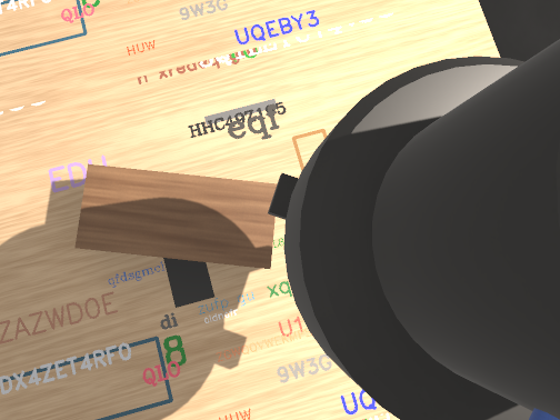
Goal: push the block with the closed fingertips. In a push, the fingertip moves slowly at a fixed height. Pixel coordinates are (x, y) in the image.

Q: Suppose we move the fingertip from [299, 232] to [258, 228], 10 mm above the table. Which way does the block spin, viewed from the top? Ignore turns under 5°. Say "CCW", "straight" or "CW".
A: straight
